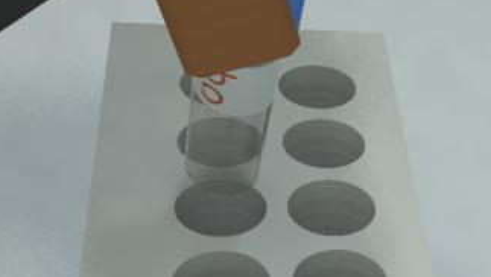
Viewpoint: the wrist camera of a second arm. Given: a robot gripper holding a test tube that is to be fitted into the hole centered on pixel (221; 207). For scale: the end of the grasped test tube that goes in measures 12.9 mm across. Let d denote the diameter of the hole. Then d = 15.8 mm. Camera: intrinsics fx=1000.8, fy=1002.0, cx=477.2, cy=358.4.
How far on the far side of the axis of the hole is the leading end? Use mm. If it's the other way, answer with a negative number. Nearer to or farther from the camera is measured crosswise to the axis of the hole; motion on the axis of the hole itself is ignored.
7.3

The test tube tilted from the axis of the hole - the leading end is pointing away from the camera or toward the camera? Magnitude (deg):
Away, 14 degrees

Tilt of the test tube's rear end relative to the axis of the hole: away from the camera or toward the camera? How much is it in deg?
Toward, 14 degrees

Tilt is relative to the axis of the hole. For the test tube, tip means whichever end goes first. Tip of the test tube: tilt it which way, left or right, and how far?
7° to the right

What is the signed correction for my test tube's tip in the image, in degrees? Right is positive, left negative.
7°

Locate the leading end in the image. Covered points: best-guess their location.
(221, 168)

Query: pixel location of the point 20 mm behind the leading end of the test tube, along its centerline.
(233, 90)

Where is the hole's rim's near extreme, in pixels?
(222, 236)

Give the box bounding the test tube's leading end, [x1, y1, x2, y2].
[188, 142, 254, 194]

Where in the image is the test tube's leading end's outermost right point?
(254, 170)

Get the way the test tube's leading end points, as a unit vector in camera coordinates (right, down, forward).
[-0.31, 0.47, 0.83]

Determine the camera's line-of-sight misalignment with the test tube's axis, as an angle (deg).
39 degrees

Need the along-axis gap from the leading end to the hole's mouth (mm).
2.9 mm

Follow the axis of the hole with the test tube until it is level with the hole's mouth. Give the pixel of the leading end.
(222, 181)

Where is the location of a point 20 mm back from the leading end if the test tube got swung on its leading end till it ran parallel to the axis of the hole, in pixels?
(215, 69)

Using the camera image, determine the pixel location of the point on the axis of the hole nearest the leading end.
(220, 194)

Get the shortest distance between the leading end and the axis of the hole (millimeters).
7.3 mm
